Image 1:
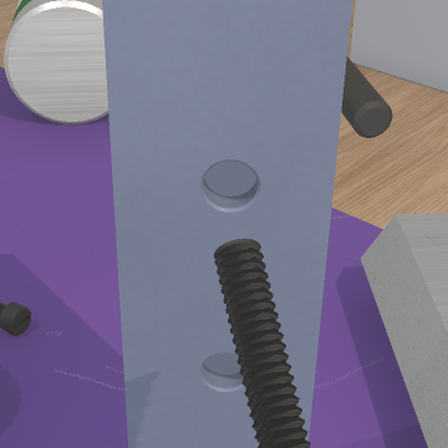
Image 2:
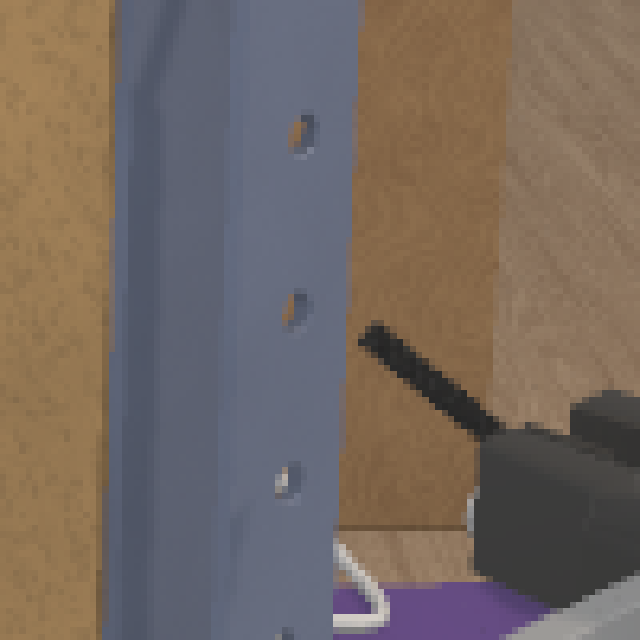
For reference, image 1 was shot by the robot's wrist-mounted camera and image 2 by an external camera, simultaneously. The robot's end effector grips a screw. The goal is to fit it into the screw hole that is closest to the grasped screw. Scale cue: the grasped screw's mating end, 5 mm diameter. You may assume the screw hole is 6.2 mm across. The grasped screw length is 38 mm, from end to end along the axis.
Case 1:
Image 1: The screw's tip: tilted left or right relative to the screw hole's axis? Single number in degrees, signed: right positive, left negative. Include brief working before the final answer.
Tip at [236, 249]
20 mm back along its center line: [282, 439]
If it were straight, that would be at [235, 381]
The difference has a component of 50.1 px right
At about 11.37 px/mm, that's 50.1 / 11.37 = 4.4 mm
Its rear end leans asin(4.4 / 20) = 13° that way, so its tip points left
=> -13

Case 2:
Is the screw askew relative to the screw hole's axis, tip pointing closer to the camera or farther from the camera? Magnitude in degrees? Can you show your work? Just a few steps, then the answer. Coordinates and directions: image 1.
If it were straight, the screw would be seen about 34° from end-on
It's seen about 65° from end-on
Its rear end leans 65 - 34 = 31° farther from the camera, so its tip points closer to the camera
=> closer, 31°
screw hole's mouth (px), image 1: [230, 186]
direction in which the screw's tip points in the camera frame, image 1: [-0.18, -0.90, 0.40]
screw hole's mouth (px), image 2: [297, 312]
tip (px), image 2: [367, 332]
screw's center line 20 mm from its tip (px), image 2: [473, 418]
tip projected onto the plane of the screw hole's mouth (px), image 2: [300, 309]
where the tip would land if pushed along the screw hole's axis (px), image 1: [236, 184]

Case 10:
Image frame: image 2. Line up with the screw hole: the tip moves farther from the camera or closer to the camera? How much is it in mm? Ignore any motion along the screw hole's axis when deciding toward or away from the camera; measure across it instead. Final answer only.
closer, 0.5 mm
